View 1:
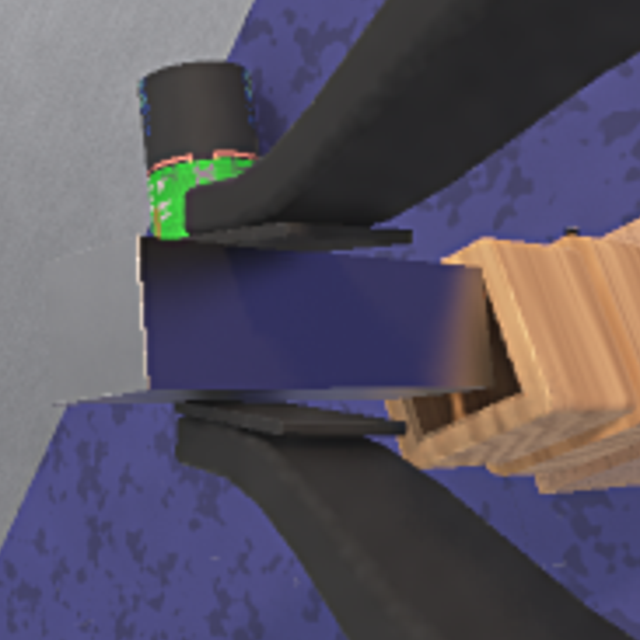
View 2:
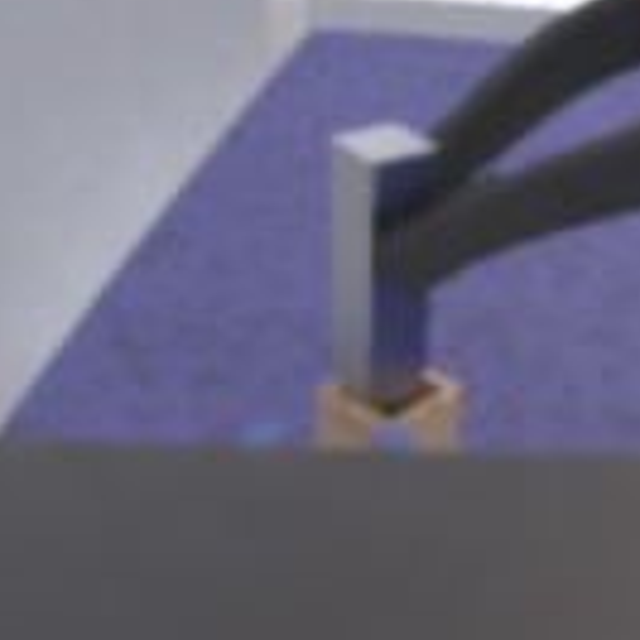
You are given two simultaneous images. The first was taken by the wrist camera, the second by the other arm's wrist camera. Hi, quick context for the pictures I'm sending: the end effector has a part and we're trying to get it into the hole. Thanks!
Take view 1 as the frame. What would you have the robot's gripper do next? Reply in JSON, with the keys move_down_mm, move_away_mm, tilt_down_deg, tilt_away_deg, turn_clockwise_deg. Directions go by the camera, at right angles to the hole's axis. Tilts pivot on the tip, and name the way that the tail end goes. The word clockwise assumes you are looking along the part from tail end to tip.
{"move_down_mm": 3.2, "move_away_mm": -1.5, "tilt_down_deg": 0, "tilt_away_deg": 0, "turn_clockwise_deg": -15}

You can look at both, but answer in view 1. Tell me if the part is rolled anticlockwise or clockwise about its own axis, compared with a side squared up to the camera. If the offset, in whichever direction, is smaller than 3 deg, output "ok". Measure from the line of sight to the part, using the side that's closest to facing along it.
anticlockwise

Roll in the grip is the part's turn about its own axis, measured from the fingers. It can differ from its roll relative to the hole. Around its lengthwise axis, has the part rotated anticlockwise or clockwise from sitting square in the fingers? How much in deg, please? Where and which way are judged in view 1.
anticlockwise, 9 deg
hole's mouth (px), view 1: (447, 356)
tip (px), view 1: (438, 334)
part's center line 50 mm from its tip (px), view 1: (199, 326)
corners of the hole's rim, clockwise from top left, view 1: (382, 323), (475, 274), (518, 392), (419, 435)
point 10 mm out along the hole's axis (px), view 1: (405, 355)
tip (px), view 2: (378, 382)
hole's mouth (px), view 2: (389, 388)
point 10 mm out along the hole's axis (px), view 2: (389, 356)
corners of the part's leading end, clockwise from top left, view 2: (332, 376), (388, 357), (426, 389), (368, 409)
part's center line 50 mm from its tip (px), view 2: (382, 209)
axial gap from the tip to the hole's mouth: 0.1 mm
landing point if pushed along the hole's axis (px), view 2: (378, 383)
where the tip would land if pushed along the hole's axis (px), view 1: (439, 334)

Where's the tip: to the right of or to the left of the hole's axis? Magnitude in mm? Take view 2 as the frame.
left, 2.7 mm

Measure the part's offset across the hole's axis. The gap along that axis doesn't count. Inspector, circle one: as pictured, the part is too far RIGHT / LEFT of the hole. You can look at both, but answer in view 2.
Left
